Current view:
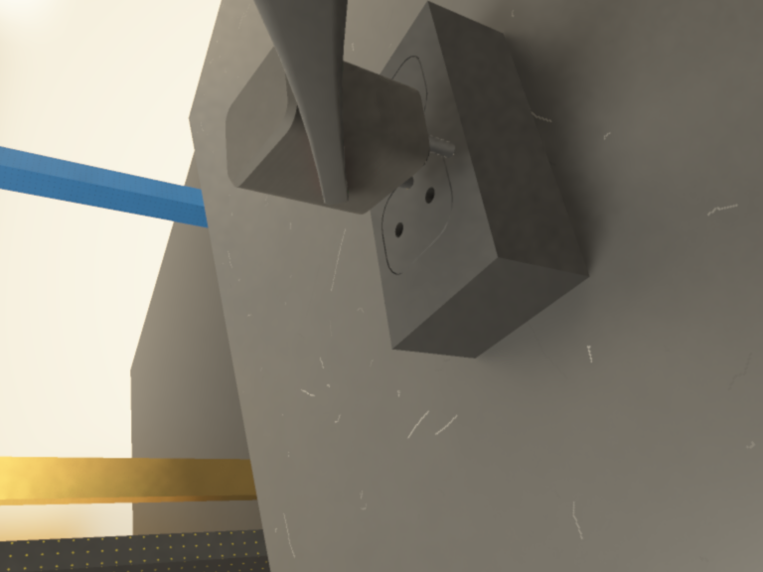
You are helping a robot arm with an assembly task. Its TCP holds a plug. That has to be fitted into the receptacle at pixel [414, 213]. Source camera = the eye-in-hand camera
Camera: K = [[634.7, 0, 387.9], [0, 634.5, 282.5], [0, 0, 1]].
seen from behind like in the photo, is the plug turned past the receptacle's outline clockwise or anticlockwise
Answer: clockwise

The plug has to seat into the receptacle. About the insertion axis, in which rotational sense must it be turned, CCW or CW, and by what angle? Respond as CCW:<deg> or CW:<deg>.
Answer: CCW:8

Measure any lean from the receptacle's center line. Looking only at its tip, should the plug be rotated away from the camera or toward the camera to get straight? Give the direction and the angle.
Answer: Toward the camera, 7°

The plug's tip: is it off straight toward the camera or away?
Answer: Away, by 7°.

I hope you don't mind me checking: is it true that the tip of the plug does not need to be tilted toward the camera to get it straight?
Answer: No

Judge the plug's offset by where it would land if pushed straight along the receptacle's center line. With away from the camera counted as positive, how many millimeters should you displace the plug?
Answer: 10.1 mm

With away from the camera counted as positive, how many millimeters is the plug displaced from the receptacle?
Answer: -10.1 mm

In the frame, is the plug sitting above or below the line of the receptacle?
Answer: Above

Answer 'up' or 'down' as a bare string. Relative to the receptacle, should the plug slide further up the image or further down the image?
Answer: down

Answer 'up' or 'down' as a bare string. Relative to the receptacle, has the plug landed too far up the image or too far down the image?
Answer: up
